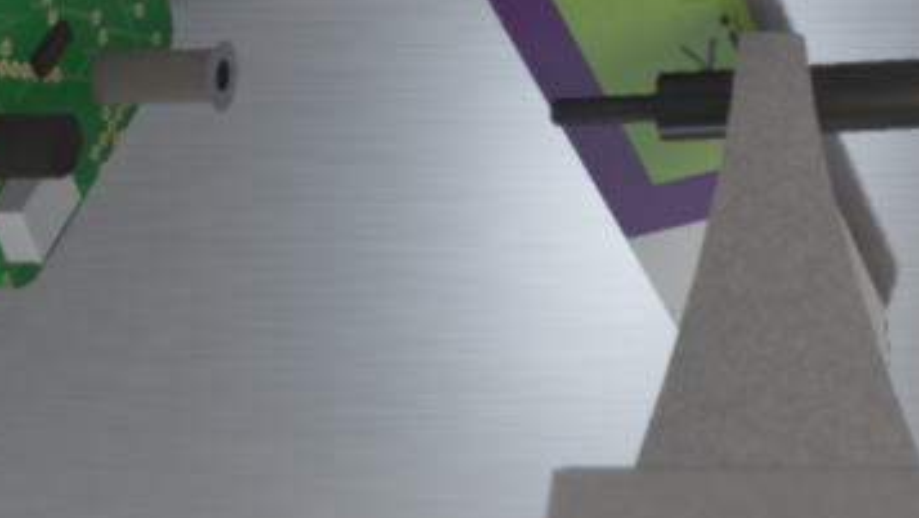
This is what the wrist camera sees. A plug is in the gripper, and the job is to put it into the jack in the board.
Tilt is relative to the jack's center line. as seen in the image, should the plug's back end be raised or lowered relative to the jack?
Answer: it should be lowered.

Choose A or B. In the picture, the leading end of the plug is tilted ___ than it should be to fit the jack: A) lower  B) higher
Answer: A

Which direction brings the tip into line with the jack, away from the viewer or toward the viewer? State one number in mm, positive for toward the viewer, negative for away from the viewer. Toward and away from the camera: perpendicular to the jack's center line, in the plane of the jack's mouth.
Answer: 2.3

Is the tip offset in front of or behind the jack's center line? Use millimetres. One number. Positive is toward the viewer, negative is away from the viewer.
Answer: -2.3

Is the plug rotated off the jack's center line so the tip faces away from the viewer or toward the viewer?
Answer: Away

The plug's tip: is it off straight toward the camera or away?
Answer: Away, by 5°.

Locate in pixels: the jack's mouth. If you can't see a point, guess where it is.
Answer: [222, 75]

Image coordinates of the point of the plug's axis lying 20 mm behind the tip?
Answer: [709, 104]

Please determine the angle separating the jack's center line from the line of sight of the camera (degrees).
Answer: 67

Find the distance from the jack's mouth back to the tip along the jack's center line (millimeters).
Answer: 41.0

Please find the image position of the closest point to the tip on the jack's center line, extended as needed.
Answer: [549, 72]

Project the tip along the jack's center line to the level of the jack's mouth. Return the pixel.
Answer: [228, 116]
